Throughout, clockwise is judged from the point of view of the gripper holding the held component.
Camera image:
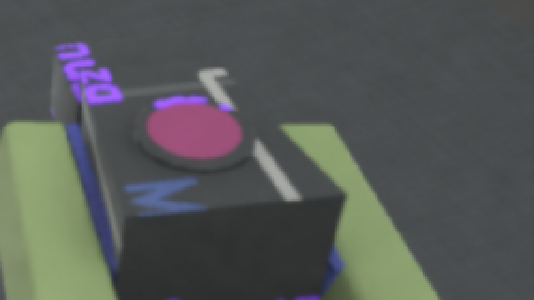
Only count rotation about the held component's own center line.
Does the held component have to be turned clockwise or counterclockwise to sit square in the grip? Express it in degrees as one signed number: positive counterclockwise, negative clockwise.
-9
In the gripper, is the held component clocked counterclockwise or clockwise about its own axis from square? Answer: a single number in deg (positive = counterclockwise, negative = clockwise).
9
